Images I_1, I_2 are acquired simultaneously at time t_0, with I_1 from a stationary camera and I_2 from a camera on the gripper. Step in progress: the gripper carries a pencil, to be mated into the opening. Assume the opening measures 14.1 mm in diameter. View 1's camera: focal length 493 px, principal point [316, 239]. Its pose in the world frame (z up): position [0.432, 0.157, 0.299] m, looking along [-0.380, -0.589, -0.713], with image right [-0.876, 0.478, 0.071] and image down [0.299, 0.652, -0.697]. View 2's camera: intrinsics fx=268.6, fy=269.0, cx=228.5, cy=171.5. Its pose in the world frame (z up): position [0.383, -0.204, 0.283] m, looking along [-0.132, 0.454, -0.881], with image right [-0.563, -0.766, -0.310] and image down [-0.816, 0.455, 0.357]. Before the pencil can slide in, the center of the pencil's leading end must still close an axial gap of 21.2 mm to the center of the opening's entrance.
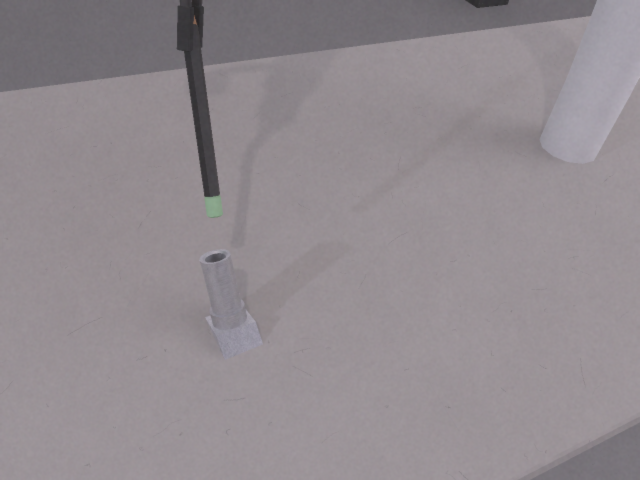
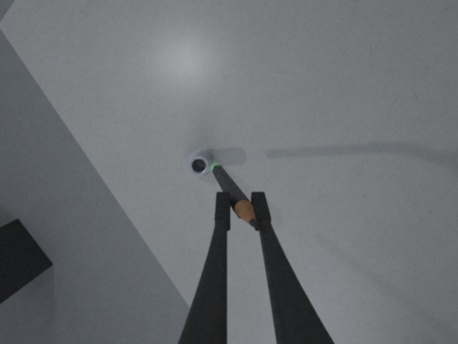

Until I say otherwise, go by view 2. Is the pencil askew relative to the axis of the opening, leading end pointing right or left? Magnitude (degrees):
9° left

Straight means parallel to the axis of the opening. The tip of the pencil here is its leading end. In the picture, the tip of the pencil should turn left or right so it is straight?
right

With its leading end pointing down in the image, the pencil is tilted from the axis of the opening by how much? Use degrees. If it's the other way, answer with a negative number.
-2

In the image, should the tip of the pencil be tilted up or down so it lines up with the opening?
down

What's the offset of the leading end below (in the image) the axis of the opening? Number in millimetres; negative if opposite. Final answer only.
-0.9

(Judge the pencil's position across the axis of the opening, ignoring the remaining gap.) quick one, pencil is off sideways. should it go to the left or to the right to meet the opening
to the left

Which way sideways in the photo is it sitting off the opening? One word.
right
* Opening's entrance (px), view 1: [215, 256]
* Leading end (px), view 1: [215, 216]
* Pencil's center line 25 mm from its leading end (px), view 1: [210, 179]
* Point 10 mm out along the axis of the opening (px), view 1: [211, 243]
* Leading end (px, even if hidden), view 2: [216, 167]
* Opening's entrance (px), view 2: [198, 165]
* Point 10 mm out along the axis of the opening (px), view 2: [197, 167]
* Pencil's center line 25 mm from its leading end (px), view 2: [219, 172]
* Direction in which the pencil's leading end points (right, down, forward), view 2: [-0.16, -0.18, 0.97]
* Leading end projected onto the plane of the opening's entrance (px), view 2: [216, 164]
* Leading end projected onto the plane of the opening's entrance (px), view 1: [221, 243]

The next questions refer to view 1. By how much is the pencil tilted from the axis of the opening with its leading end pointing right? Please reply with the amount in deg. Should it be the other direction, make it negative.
-5

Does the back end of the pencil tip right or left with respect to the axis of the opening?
Right
